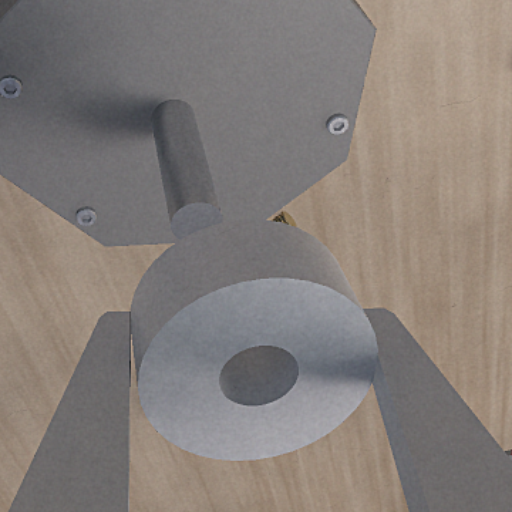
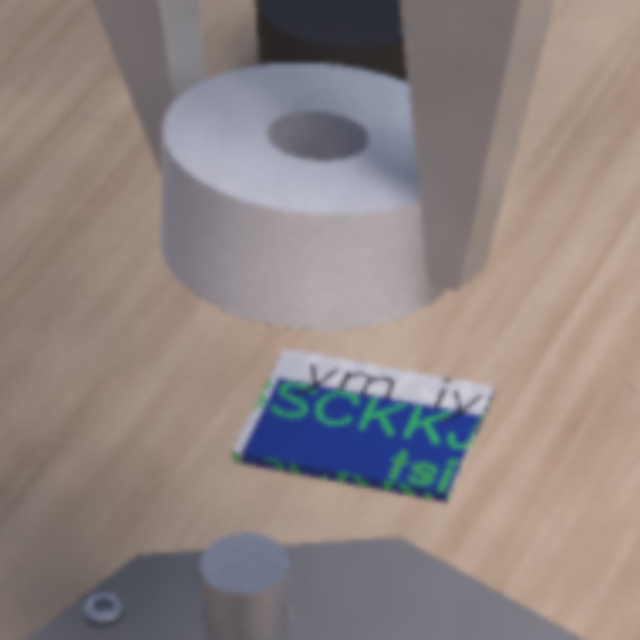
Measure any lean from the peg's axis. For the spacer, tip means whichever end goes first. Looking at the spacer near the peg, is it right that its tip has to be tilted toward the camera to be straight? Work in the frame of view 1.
Yes
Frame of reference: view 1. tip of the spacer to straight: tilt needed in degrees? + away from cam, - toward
-7.6°
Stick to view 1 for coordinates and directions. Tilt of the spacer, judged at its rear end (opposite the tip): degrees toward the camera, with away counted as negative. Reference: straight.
7.6°
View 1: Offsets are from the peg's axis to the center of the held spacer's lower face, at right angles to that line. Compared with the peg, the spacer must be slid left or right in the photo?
Left
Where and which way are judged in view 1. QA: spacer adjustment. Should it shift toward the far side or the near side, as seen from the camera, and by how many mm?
Far side, 13 mm
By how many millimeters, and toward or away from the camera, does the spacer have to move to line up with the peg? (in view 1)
13 mm away from the camera.
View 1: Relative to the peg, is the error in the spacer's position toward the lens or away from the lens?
Toward the lens
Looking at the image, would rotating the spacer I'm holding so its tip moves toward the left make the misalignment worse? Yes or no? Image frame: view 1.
Yes
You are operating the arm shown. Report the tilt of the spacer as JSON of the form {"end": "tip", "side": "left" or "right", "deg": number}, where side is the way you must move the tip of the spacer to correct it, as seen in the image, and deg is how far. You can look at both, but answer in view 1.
{"end": "tip", "side": "right", "deg": 1.8}
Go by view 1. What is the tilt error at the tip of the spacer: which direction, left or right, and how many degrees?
Left, 1.8°
